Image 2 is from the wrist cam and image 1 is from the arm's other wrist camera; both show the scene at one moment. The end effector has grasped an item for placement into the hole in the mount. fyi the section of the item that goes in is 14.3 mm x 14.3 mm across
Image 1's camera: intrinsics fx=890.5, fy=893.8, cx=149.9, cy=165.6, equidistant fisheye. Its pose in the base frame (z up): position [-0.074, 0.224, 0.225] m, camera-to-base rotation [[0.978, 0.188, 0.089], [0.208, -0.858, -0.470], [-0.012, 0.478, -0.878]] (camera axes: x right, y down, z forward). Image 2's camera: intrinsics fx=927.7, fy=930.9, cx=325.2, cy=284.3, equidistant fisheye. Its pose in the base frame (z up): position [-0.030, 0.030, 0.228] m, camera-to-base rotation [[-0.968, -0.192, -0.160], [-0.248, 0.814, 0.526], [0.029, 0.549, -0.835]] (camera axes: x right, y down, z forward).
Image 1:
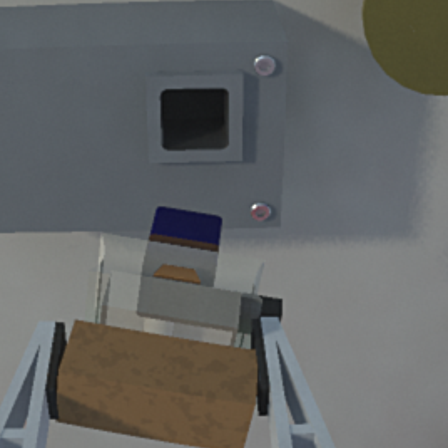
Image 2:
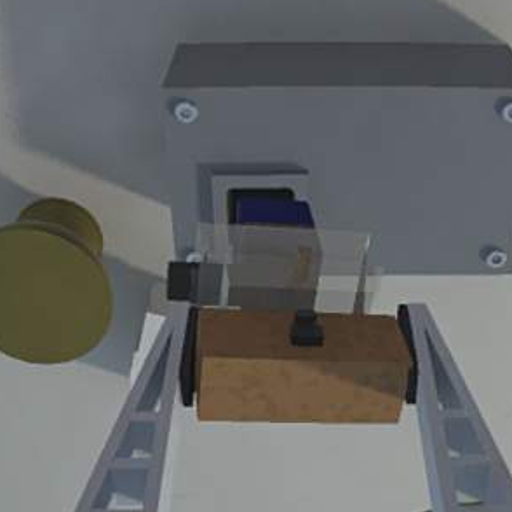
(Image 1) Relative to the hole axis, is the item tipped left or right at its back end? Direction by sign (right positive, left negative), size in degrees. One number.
-7

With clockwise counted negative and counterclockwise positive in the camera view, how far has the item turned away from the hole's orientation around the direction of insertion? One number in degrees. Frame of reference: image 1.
-8°

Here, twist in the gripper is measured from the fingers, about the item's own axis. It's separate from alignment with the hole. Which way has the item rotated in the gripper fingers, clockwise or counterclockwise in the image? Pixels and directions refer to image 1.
Clockwise

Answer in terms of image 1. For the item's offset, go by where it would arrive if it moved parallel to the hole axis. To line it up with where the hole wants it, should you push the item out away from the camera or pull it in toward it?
Pull in

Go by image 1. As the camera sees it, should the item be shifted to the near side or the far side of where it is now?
the near side

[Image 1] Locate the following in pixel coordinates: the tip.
(185, 236)

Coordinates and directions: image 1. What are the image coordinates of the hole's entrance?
(194, 119)

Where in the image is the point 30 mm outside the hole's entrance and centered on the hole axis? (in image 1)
(199, 182)

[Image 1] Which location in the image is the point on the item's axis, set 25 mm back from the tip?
(172, 309)

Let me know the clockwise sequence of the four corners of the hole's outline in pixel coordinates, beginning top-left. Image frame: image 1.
(160, 90), (228, 88), (227, 148), (162, 150)

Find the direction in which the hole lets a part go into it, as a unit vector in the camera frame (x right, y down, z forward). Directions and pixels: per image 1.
[0.01, -0.48, 0.88]

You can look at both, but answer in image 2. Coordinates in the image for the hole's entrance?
(261, 217)

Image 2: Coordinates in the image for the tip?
(269, 228)

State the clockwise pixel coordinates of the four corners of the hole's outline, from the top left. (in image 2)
(226, 188), (293, 188), (294, 246), (229, 246)

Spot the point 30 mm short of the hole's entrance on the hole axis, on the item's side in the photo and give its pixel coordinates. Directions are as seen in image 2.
(256, 287)

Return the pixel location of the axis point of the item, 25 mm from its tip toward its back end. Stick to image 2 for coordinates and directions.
(283, 294)

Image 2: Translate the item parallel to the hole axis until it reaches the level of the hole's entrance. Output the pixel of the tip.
(272, 165)

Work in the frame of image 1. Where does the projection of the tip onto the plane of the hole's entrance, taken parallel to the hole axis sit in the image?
(183, 171)
